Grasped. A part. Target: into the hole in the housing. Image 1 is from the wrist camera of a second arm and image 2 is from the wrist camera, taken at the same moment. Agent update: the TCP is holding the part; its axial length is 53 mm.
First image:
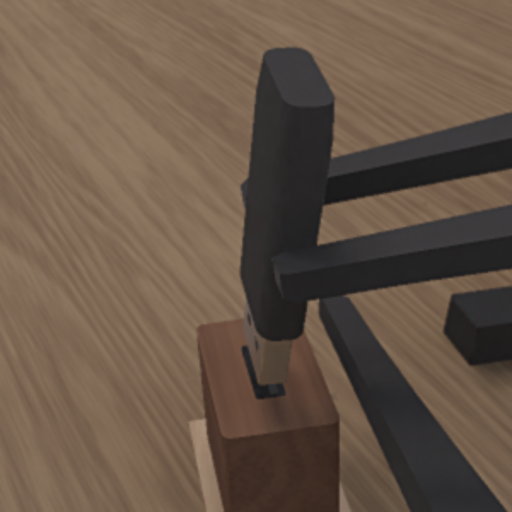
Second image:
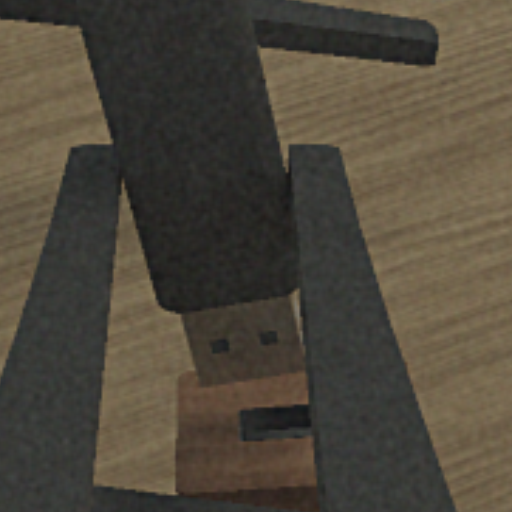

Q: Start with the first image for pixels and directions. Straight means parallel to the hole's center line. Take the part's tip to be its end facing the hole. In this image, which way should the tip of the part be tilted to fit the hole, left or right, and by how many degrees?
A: Right, 7 degrees

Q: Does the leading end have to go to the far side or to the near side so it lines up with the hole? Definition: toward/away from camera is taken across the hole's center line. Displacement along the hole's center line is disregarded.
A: Far side

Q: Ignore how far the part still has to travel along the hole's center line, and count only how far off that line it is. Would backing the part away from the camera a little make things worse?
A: No

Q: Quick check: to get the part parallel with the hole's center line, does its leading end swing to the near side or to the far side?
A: Near side

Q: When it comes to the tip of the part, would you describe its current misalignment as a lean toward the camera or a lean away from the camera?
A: Away

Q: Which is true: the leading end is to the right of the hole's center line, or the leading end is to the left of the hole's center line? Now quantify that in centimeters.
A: 0.0 cm

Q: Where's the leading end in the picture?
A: (263, 354)

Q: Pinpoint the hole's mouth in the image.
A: (262, 369)

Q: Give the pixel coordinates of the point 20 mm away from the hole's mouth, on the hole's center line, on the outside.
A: (257, 277)

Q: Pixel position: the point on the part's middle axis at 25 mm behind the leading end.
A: (277, 240)

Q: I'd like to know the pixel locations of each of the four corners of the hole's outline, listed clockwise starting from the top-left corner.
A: (239, 346), (268, 342), (287, 395), (256, 400)

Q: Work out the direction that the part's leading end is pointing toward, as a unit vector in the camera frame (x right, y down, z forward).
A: [0.02, 0.83, 0.55]

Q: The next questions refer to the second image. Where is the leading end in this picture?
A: (253, 365)

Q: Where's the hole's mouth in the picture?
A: (295, 421)

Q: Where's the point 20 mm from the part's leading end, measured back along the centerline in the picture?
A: (217, 223)

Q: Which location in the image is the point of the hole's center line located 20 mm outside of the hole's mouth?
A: (283, 269)

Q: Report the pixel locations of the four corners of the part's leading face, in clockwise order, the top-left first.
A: (199, 359), (306, 341), (309, 372), (199, 390)

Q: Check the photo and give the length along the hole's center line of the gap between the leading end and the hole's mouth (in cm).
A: 0.7

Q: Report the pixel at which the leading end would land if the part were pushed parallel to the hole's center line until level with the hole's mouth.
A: (258, 421)

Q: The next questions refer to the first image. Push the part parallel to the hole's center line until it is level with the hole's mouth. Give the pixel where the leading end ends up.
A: (265, 388)

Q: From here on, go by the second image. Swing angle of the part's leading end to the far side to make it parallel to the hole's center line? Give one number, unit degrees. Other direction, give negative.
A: -5

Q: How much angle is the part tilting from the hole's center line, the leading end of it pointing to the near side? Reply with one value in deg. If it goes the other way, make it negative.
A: -5
